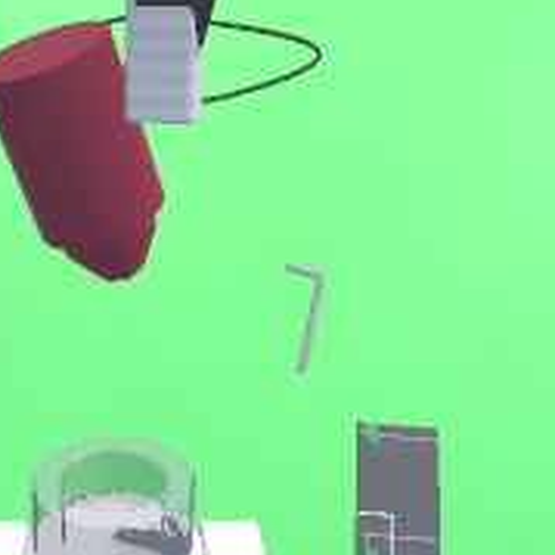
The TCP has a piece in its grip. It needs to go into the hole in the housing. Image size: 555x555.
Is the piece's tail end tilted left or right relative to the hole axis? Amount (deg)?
Left, 18 degrees
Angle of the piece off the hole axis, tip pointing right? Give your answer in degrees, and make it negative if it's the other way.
18
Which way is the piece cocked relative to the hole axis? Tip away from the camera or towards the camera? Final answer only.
Away
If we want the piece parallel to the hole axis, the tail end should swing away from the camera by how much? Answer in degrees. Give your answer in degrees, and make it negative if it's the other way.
9
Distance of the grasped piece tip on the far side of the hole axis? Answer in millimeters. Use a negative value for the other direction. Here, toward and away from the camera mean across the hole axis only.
17
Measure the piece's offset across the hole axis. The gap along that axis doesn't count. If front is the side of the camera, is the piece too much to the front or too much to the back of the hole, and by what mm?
Too much to the back, 17 mm.
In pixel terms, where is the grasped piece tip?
(122, 267)
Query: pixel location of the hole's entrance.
(113, 478)
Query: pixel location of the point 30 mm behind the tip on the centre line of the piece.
(54, 86)
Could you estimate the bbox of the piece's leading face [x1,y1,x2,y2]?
[99, 253, 145, 281]
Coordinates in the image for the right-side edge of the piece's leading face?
(145, 261)
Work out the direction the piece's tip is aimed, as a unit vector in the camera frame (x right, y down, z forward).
[0.31, 0.81, 0.50]
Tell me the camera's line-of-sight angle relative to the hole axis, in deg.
56 degrees
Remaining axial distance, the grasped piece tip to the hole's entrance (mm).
27 mm
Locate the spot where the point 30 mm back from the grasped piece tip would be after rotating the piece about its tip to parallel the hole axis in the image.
(123, 67)
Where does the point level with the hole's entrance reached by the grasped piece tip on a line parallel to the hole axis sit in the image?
(121, 418)
